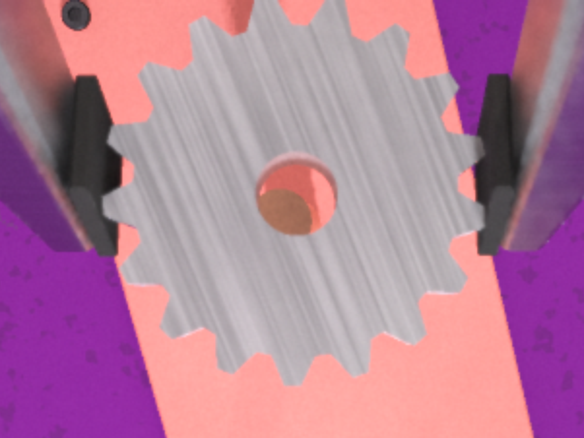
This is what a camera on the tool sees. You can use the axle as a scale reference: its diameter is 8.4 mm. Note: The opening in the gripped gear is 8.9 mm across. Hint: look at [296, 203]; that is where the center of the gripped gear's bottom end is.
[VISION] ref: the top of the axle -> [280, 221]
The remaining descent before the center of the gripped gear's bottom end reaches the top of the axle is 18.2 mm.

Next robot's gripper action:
Tilt the gripped gear's back end 2° left and 4° toward the bottom of the picture, pivoting on its leading end. Shift the gripped gear 3.0 mm left and 1.8 mm toward the bottom of the picture. Then guide it straight on.
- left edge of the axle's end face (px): [248, 221]
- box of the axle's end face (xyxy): [248, 188, 311, 253]
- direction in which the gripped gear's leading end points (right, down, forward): [-0.04, -0.13, 0.99]
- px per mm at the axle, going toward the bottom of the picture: 7.7
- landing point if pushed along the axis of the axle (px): [302, 207]
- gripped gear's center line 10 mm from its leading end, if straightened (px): [292, 201]
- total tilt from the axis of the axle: 4°
